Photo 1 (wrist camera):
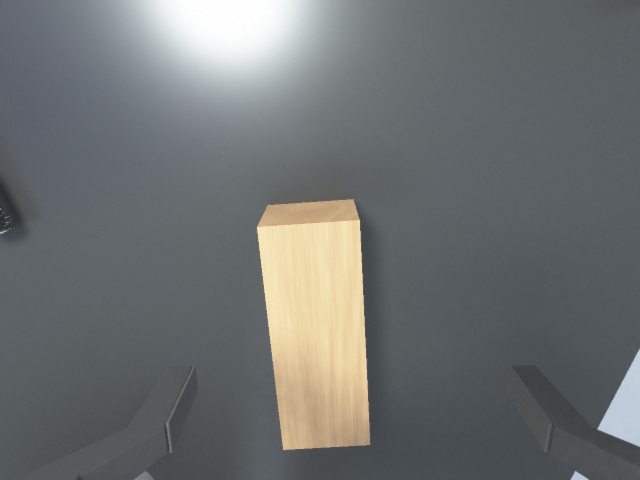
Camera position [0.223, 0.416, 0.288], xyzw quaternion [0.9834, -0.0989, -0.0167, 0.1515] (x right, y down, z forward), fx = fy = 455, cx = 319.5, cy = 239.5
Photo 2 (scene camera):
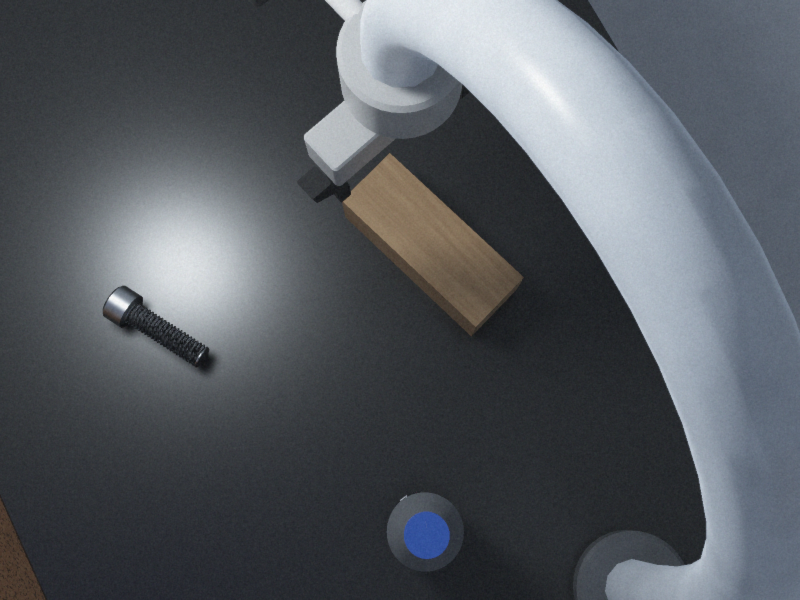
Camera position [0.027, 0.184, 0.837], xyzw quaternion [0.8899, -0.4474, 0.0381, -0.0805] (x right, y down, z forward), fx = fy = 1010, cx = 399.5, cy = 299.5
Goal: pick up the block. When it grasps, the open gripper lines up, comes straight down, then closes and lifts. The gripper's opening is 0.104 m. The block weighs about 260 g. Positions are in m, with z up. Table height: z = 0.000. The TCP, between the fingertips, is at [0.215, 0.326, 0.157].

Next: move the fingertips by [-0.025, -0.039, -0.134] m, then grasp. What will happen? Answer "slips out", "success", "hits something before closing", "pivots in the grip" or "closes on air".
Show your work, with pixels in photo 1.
Open fingertips: [231, 312] and [392, 312]
Their height above the table: 0.022 m
Way in: clear.
The fingers overlap it by 0.029 m from their tips.
Width at the pads: 0.056 m
Once gripped, the pads press on it head-on.
Weight: about 260 g
Center of mass: [318, 323], 0.007 m horizontally from the middle of where it's gripped
The pads can hold that.
Answer: success
